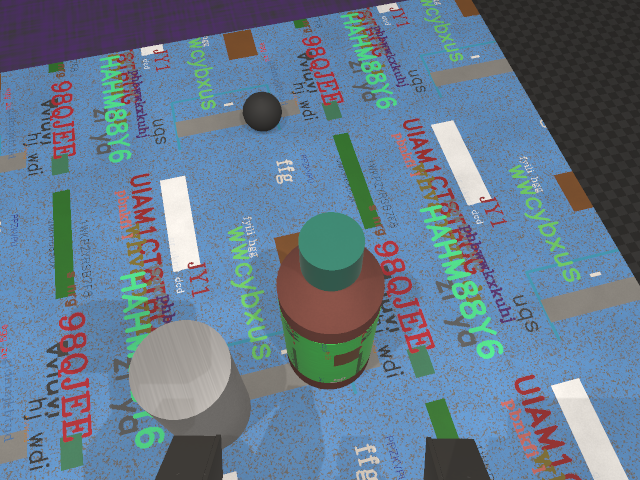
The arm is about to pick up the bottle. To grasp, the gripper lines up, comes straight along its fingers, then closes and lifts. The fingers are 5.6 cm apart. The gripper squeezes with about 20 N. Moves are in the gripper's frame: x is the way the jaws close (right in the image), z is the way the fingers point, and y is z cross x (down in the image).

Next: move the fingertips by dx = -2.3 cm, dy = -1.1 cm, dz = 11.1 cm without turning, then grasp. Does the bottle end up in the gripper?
No.
